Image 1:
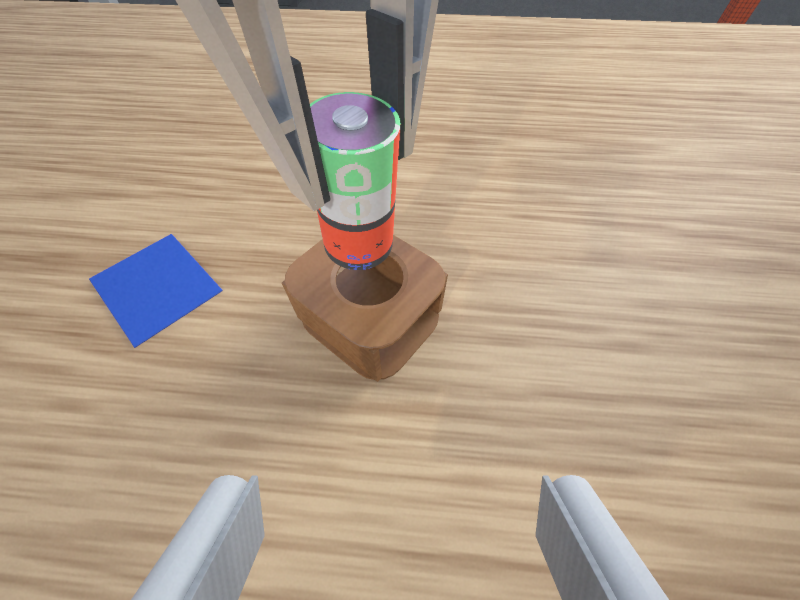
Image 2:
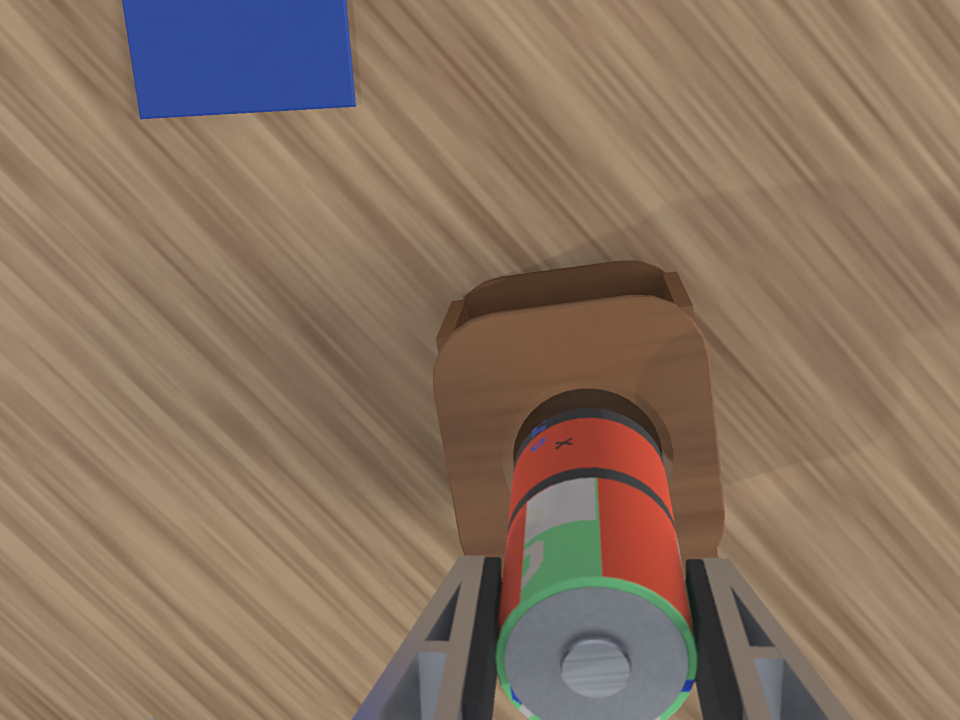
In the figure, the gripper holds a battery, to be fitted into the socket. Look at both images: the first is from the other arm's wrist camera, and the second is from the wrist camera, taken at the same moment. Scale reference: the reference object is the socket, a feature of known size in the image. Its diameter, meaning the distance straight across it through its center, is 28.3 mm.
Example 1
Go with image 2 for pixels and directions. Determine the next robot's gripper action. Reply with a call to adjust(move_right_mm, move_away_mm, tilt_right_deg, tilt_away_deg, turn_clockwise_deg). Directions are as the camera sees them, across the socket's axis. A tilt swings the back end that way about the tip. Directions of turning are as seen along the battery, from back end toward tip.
adjust(-0.1, 4.4, 0, -5, 0)
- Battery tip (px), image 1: [358, 242]
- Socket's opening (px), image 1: [369, 275]
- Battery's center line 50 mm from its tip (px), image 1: [350, 119]
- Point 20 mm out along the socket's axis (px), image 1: [365, 242]
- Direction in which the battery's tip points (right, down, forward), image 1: [-0.06, 0.49, 0.87]
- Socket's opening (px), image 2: [587, 460]
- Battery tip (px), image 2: [588, 475]
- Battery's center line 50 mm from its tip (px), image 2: [595, 663]
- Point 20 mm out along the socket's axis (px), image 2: [589, 506]
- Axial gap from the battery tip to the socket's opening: 16.9 mm
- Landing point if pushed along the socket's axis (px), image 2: [586, 439]
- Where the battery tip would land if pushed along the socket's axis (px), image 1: [362, 270]

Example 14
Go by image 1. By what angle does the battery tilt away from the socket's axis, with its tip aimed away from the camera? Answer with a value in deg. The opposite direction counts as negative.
4

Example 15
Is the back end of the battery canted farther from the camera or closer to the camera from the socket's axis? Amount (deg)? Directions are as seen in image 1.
Closer, 4 degrees
